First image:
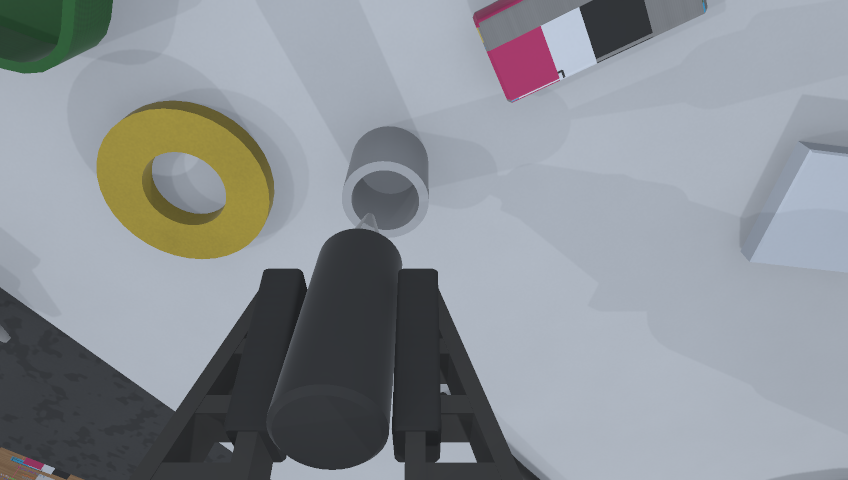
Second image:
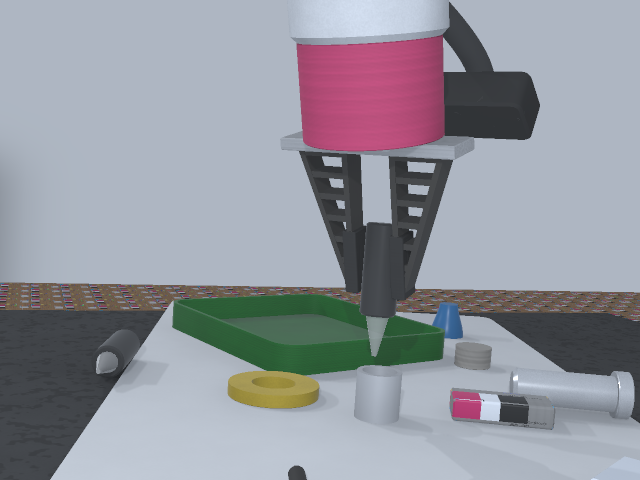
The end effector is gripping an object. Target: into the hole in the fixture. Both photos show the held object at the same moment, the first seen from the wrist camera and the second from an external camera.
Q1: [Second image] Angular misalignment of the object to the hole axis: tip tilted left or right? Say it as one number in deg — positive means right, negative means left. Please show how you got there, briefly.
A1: Tip at (374, 355)
50 mm back along its center line: (382, 254)
If it were straight, that would be at (381, 254)
The difference has a component of 0.5 px right
At about 2.07 px/mm, that's 0.5 / 2.07 = 0.2 mm
Its rear end leans asin(0.2 / 50) = 0° that way
Answer: 0
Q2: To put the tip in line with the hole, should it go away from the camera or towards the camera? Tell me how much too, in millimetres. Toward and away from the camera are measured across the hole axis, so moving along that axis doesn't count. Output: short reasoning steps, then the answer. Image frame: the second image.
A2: The second image: tip at (374, 355), hole at (379, 370)
The first image: tip at (369, 217), hole at (385, 201)
Let g be the gap along the axis, d the offset away from the second image's camera, and s the offset to the right in the second image
s ≈ -3.3 mm
In the second image it looks 7.0 mm out along the axis: 0.97 g + 0.24 d = 7.0
In the first image it looks 4.3 mm out along the axis: 0.48 g - 0.72 d - 0.5 s = 4.3
Solving: g = 7.0 mm, d = 1.0 mm
Answer: 1.0 mm towards
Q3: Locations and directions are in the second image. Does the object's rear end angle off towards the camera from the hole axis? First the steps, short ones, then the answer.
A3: If it were straight, the object would be seen about 77° from end-on
It's seen about 79° from end-on
Its rear end leans 79 - 77 = 2° away from the camera, so its tip points towards the camera
Answer: no
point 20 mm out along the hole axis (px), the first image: (380, 244)
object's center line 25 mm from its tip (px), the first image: (358, 275)
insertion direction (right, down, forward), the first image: [0.00, -0.54, 0.84]
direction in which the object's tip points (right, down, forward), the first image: [0.01, -0.51, 0.86]
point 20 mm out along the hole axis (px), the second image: (382, 330)
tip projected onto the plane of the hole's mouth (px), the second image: (373, 369)
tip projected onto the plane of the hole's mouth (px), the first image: (372, 203)
